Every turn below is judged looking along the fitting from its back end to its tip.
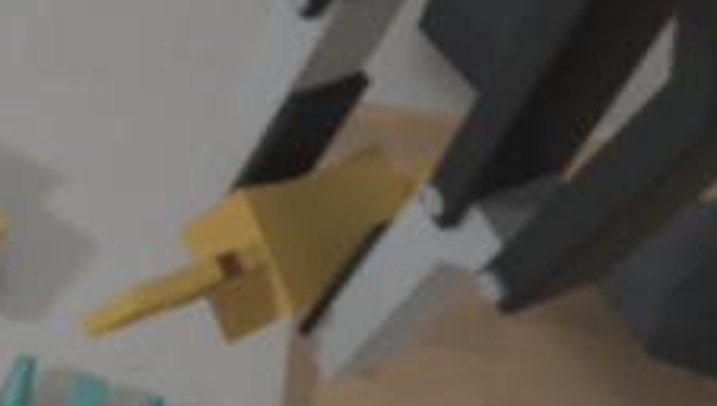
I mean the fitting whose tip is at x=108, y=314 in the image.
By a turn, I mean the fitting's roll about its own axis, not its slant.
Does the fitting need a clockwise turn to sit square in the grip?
yes
